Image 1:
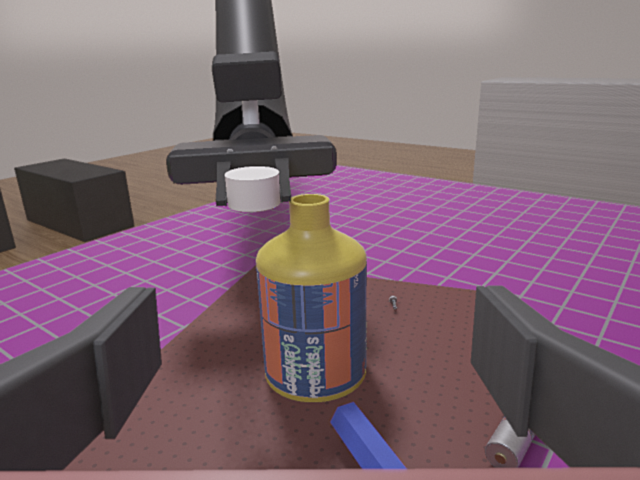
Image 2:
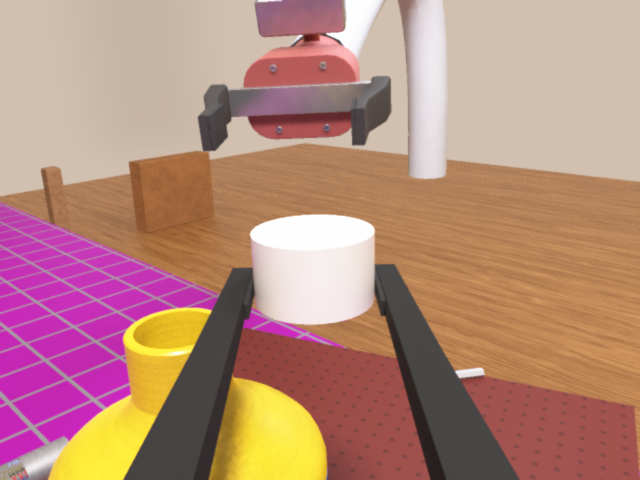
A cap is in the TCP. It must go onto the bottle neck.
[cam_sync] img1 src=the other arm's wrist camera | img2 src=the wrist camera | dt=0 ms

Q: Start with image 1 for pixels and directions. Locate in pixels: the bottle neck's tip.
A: (309, 199)

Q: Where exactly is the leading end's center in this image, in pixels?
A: (254, 203)

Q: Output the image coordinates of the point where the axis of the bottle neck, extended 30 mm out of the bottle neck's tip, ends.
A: (307, 151)

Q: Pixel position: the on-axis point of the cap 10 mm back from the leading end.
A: (253, 187)

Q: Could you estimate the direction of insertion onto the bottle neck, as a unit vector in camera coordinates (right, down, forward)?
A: [0.03, 0.93, 0.36]

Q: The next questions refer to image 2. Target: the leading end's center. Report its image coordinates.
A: (314, 299)

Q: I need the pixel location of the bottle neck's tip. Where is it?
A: (176, 328)

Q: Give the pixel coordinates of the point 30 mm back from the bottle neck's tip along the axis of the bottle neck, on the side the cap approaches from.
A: (163, 211)

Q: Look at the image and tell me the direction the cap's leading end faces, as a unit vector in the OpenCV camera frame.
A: [0.03, 0.96, 0.29]

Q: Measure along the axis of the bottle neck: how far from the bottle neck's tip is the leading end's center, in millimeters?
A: 2.2 mm

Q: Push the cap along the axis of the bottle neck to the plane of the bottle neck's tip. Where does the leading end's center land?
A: (315, 307)

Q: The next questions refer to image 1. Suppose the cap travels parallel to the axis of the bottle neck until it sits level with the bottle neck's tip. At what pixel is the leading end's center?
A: (254, 207)

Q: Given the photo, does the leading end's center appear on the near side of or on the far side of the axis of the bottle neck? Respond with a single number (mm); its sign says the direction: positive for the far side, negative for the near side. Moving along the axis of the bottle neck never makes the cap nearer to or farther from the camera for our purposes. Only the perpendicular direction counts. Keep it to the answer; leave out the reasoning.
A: -11.4

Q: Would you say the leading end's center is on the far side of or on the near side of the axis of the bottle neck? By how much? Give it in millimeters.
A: near side, 11.4 mm

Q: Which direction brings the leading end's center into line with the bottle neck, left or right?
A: right

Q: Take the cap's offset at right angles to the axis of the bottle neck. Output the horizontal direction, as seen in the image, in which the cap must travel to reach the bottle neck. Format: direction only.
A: right

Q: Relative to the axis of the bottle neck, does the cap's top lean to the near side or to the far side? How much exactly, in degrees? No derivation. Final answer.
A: near side, 1°
